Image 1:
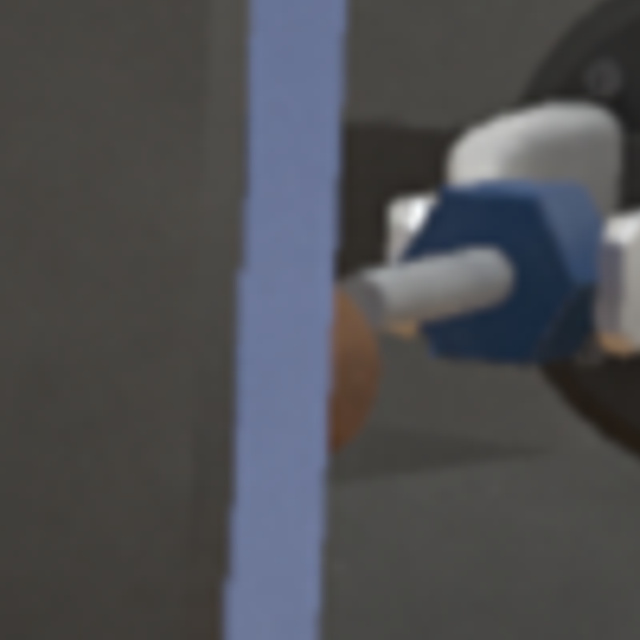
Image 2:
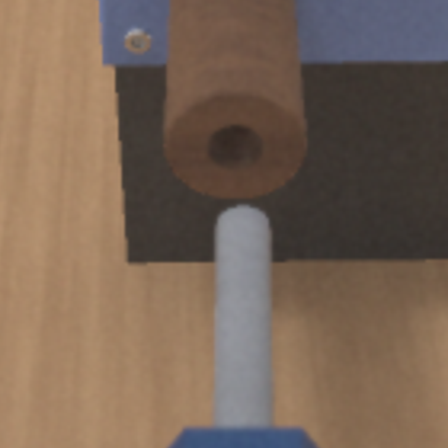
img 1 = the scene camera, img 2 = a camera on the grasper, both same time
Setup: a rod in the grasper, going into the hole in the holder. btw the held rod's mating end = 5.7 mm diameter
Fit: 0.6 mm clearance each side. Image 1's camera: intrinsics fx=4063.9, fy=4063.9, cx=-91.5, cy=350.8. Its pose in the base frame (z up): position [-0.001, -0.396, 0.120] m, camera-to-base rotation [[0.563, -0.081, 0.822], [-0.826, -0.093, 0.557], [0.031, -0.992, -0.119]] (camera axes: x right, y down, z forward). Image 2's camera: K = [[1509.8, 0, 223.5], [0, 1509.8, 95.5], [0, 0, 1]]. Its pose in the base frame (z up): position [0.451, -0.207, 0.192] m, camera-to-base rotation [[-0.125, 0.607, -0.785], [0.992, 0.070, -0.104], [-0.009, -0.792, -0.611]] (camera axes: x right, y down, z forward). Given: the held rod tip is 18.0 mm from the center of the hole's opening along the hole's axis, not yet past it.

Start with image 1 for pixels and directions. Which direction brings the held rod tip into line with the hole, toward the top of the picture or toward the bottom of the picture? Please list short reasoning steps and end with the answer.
Leading end at [357, 305], hole at [290, 366]
Gap along the axis ≈ 18.0 mm
Pushed straight in, it lands at [286, 322]
Its miss has a component of 43.8 px toward the top of the picture
Scale that way ≈ 11.31 px/mm
Offset = 43.8 / 11.31 = 3.9 mm
=> down

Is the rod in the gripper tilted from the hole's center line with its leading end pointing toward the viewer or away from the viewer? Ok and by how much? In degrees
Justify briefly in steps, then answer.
Leading end at [357, 305]
50 mm back along its center line: [534, 265]
If it were straight, that would be at [527, 266]
The difference has a component of 7.6 px toward the viewer
At about 9.29 px/mm, that's 7.6 / 9.29 = 0.8 mm
Its back end leans asin(0.8 / 50) = 1° that way, so its leading end points away from the viewer
=> away, 1 degree
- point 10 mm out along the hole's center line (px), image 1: [330, 356]
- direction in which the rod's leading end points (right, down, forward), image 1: [-0.46, 0.09, -0.88]
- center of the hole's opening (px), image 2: [235, 147]
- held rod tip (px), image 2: [243, 226]
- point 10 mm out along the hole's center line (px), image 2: [236, 203]
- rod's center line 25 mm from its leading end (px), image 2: [243, 405]
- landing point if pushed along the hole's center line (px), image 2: [240, 122]

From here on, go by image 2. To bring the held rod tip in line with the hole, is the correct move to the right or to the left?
left
